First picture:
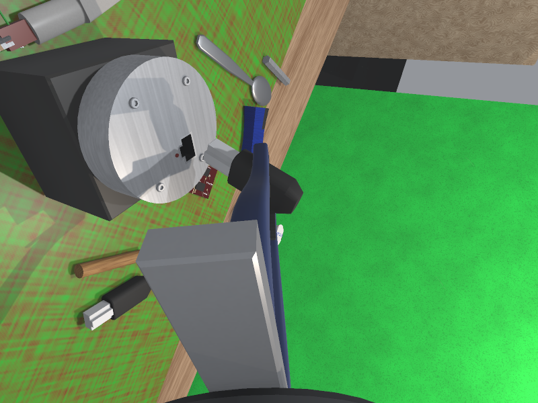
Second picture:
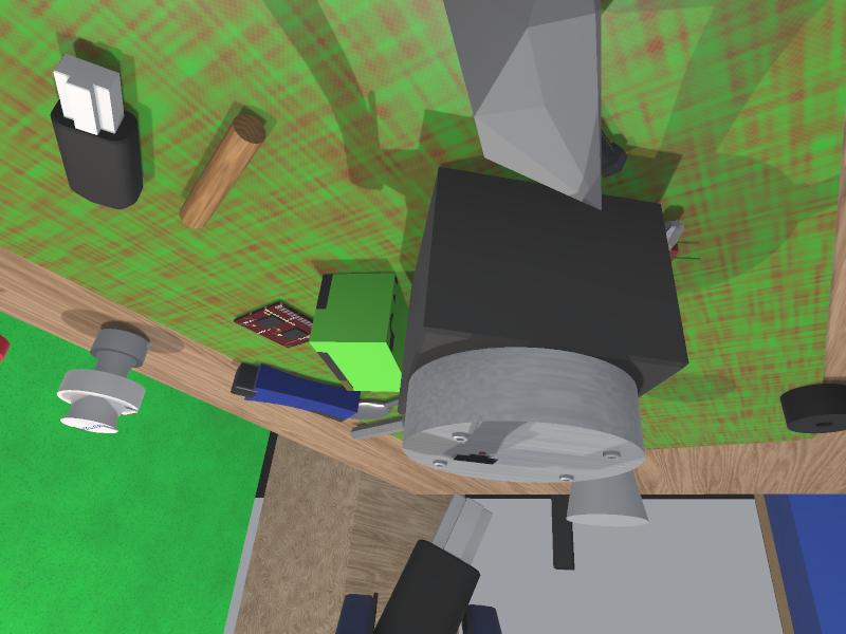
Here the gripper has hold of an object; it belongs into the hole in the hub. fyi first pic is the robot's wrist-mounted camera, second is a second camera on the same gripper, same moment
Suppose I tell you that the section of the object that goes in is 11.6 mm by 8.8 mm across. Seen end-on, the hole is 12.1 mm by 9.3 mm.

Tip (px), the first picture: (210, 150)
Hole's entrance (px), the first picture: (188, 147)
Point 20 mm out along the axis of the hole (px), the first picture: (221, 154)
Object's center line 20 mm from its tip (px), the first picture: (244, 171)
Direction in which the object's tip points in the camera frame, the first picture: [-0.84, -0.52, 0.16]
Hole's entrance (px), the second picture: (475, 459)
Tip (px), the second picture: (472, 504)
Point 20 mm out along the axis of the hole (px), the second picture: (472, 533)
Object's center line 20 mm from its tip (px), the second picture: (440, 574)
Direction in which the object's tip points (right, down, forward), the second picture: [0.46, -0.76, 0.47]
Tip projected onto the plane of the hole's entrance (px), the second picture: (473, 460)
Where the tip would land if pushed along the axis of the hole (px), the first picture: (191, 146)
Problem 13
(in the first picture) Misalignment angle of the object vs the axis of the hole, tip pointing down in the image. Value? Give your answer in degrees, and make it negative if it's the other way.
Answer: -18
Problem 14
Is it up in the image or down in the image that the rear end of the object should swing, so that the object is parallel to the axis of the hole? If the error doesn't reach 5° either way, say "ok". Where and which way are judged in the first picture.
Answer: Up
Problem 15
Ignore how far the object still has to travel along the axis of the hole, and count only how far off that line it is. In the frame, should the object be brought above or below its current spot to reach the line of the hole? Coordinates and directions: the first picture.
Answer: Below
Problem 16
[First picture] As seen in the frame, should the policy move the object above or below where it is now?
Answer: Below
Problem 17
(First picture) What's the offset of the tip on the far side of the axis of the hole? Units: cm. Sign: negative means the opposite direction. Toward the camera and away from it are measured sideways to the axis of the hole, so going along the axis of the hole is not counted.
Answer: 0.17
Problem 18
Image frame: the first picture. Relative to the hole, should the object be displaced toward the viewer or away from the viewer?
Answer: Toward the viewer
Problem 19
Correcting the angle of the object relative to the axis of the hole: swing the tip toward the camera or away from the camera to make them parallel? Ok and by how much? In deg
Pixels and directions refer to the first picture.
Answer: 14° away
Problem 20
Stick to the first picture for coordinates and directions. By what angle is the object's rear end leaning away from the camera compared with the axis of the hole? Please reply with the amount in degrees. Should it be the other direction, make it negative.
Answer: 14
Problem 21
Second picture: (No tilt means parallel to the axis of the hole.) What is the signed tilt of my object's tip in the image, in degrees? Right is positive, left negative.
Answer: 22°
